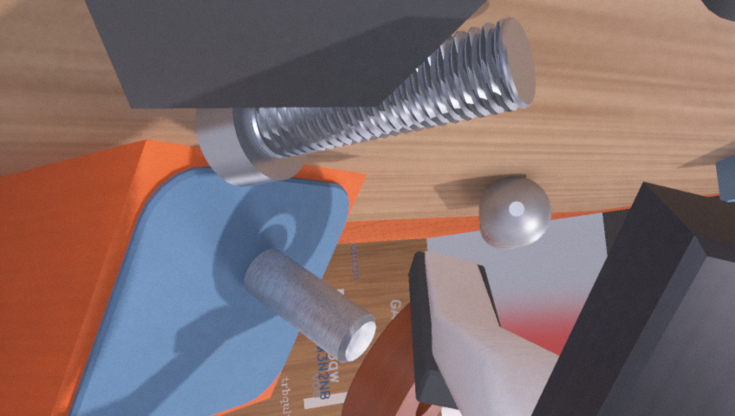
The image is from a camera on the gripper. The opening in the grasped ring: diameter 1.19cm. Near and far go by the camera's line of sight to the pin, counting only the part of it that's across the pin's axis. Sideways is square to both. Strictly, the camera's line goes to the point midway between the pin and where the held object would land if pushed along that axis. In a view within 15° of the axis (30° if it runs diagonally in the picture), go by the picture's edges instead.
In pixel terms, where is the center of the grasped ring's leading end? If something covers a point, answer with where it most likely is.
(394, 360)

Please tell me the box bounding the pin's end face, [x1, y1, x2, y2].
[345, 321, 375, 361]

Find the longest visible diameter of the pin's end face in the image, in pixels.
46 px

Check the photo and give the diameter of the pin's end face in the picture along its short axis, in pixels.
18 px

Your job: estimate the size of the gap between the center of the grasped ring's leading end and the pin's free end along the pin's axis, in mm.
7 mm

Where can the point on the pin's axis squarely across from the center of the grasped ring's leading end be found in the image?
(390, 363)

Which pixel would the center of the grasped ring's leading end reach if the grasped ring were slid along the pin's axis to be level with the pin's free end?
(364, 339)

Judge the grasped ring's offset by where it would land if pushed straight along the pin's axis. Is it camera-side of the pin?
No.

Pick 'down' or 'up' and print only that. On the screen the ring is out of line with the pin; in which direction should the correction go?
down

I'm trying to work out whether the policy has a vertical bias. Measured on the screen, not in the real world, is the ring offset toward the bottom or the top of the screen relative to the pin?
Top

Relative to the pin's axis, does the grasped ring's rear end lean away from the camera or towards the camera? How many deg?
Away, 3.1°
